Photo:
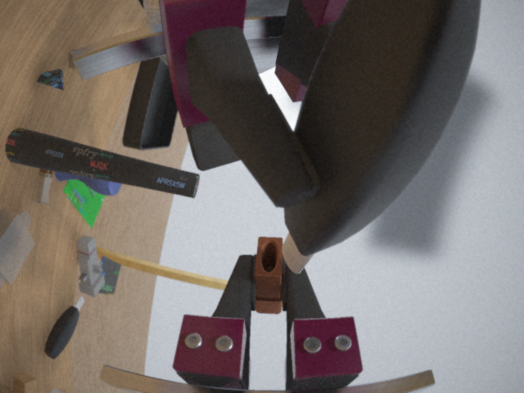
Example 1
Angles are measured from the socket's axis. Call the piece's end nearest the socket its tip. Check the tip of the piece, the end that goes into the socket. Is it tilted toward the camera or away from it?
Away from it
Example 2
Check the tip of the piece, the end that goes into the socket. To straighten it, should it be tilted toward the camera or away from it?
Toward the camera
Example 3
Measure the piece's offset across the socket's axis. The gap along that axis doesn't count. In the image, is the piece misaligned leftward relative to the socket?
No
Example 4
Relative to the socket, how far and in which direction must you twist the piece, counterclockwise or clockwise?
Twist it 27.4° clockwise.
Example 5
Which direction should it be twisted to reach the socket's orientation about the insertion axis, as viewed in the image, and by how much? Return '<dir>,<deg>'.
clockwise,27.4
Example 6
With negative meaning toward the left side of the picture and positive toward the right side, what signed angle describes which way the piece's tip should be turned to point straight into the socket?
+10.1°
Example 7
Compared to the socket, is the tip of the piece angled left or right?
Left.
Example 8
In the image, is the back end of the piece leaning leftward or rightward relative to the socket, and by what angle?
Rightward, 10.1°
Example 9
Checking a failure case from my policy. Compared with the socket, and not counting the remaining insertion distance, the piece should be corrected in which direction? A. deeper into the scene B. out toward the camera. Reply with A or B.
A
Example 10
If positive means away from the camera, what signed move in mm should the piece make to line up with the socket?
+2.8 mm
